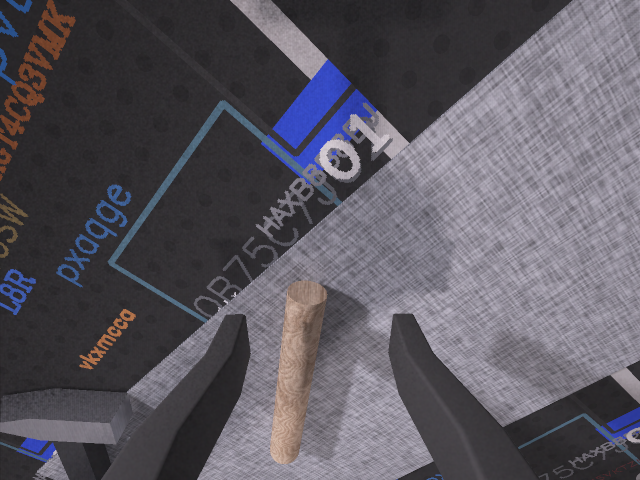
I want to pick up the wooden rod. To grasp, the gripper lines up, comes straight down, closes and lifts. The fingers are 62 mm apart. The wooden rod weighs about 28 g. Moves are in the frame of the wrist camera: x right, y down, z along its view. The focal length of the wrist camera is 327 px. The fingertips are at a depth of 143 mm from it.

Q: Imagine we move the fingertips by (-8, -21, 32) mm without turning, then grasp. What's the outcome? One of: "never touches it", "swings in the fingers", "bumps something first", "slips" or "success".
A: success

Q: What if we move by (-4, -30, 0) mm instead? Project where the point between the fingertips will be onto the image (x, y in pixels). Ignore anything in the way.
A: (309, 267)
